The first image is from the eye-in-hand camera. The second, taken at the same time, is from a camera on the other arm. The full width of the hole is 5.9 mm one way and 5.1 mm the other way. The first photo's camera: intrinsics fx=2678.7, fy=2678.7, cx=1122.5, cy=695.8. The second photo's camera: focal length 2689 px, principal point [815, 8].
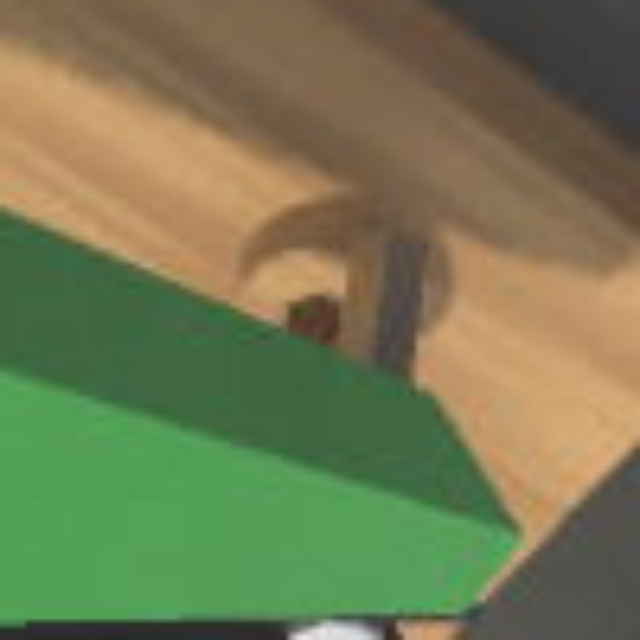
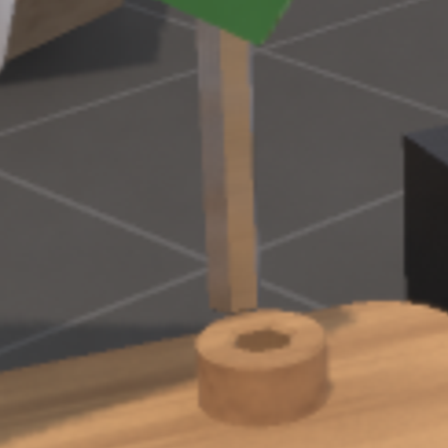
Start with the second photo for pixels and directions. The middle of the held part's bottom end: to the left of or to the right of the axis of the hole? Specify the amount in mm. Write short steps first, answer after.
Leading end at [235, 304], hole at [261, 336]
Gap along the axis ≈ 0.2 mm
Pushed straight in, it lands at [235, 306]
Its miss has a component of 25.8 px to the left
Scale that way ≈ 10.68 px/mm
Offset = 25.8 / 10.68 = 2.4 mm
So: left, 2.4 mm

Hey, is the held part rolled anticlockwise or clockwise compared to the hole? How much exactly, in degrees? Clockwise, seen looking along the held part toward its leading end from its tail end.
anticlockwise, 5°

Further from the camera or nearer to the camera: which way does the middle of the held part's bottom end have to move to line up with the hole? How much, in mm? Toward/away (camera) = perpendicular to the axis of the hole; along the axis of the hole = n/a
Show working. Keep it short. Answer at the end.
The second photo: leading end at [235, 304], hole at [261, 336]
The first photo: leading end at [391, 256], hole at [325, 333]
Let g be the gap along the axis, d the offset away from the second photo's camera, and s the offset to the right in the second photo
s ≈ -2.4 mm
In the second photo it looks 3.2 mm out along the axis: 0.9 g + 0.43 d = 3.2
In the first photo it looks -5.7 mm out along the axis: 0.53 g - 0.62 d + 0.58 s = -5.7
Solving: g = 0.2 mm, d = 7.1 mm
So: nearer, 7.1 mm
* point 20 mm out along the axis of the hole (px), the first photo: [291, 510]
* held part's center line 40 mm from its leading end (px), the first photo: [336, 631]
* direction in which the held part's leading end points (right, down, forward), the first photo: [-0.14, -0.62, 0.77]
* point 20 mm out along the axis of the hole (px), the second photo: [255, 140]
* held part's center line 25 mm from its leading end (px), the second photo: [224, 60]
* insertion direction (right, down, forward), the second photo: [-0.04, 0.95, 0.32]
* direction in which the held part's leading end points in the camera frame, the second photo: [-0.03, 0.95, 0.31]
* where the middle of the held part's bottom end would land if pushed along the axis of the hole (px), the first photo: [392, 255]

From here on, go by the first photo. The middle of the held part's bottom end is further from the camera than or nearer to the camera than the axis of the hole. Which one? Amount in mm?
nearer, 6.8 mm

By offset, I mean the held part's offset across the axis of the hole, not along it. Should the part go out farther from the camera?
Yes
